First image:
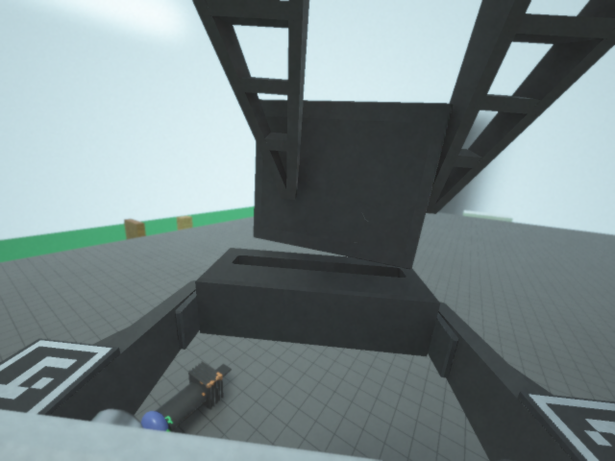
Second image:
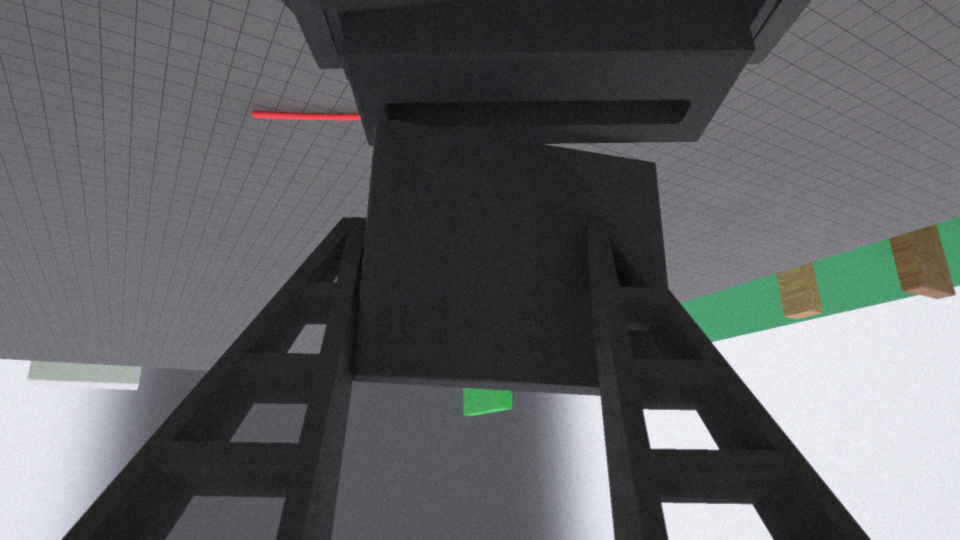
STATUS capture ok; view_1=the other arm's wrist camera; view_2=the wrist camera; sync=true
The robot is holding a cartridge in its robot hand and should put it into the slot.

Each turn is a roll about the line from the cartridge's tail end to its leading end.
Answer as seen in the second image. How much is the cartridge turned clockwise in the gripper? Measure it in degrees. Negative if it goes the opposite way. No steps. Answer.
14.0
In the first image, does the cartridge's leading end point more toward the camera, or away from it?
Away
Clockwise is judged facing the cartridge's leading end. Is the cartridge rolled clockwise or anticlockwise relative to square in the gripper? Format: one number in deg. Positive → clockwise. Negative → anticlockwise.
-14.0
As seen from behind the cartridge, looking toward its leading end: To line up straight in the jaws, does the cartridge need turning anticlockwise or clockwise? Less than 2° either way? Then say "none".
Anticlockwise
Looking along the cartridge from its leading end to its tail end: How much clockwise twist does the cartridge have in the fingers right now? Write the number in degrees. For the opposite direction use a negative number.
-14.0
